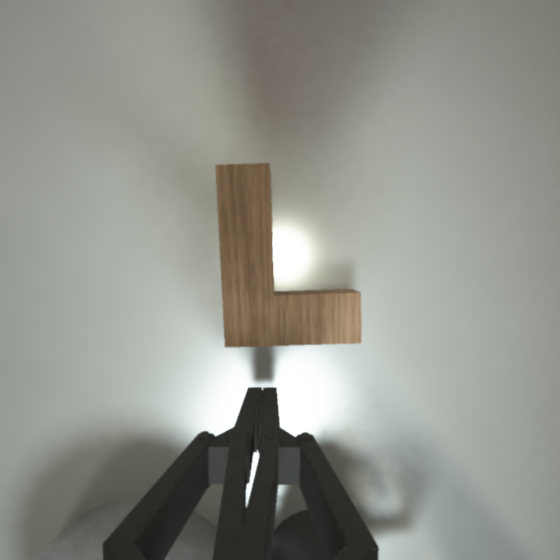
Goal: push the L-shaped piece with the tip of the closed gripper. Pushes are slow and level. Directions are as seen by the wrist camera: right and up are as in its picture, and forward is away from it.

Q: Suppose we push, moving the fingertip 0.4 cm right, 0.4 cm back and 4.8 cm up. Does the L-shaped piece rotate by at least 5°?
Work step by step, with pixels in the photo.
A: The push goes from (262, 400) to (268, 322).
In the photo, it goes mostly up.
The center of mass is at (270, 277).
The push's line passes through the center of mass.
Pushing up, through the center of mass, slides it with almost no turn.
Answer: No.
